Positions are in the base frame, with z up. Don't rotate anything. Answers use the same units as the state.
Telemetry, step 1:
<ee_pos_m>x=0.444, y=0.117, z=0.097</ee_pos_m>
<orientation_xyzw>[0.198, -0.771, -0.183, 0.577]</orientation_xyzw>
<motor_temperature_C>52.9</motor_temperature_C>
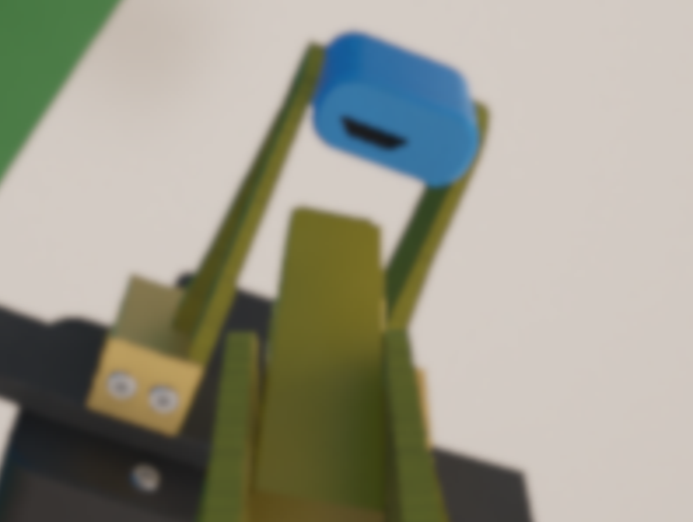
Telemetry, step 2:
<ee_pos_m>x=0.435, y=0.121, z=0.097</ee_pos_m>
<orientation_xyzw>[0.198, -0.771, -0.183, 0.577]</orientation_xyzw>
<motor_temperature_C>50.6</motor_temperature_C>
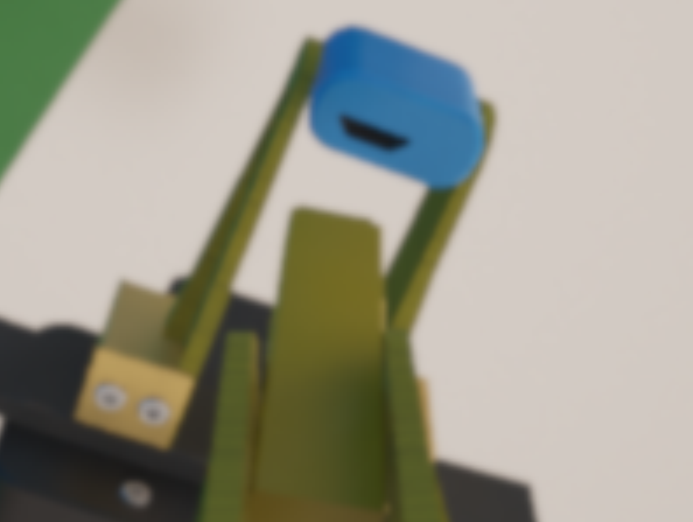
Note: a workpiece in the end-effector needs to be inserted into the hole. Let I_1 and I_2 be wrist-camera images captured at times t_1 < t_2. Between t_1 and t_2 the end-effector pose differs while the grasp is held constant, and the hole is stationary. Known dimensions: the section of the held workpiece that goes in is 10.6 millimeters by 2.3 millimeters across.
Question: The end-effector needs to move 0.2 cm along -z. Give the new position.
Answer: x=0.435, y=0.121, z=0.095
